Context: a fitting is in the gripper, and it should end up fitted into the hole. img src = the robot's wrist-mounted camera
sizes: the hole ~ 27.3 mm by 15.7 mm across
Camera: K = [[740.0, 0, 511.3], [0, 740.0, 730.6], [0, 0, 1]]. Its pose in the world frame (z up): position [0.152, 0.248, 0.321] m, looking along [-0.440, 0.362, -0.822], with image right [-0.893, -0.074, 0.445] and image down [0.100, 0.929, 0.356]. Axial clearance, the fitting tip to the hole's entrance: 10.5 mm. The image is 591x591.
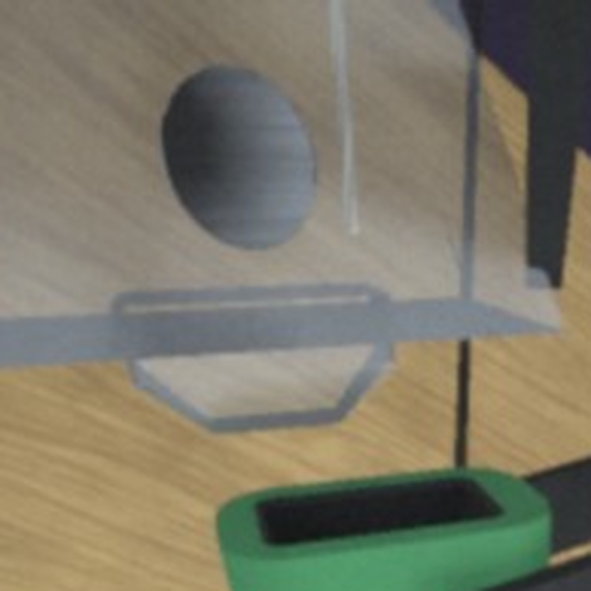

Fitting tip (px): (275, 420)
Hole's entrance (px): (378, 507)
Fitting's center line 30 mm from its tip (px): (212, 79)
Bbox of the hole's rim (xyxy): [260, 477, 501, 545]
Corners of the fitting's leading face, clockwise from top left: (209, 418), (332, 407), (343, 423), (211, 435)
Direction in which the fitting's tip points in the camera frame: [0.01, 0.81, 0.59]
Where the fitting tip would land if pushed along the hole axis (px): (291, 509)

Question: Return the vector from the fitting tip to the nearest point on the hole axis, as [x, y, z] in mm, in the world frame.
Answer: [-9.7, -1.0, 4.5]

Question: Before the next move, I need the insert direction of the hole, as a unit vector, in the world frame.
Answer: [-0.18, 0.96, -0.19]

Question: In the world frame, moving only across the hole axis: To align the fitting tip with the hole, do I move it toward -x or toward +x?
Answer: -x

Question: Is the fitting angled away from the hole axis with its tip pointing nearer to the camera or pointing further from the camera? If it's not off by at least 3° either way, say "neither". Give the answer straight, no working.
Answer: neither

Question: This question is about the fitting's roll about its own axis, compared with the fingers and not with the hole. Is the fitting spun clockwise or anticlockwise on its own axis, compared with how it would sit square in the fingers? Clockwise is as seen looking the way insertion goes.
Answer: Anticlockwise
